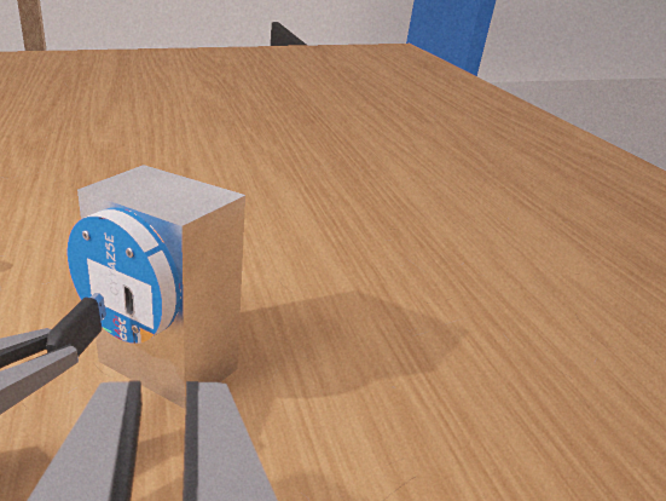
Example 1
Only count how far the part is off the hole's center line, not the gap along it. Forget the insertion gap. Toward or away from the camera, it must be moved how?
Toward the camera
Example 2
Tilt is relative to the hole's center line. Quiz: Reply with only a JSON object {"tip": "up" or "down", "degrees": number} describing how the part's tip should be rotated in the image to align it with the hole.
{"tip": "down", "degrees": 12}
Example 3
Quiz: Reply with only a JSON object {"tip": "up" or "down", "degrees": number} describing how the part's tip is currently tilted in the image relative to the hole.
{"tip": "up", "degrees": 12}
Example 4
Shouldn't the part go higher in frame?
No
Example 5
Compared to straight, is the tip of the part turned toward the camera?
No
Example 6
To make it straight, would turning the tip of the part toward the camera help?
Yes
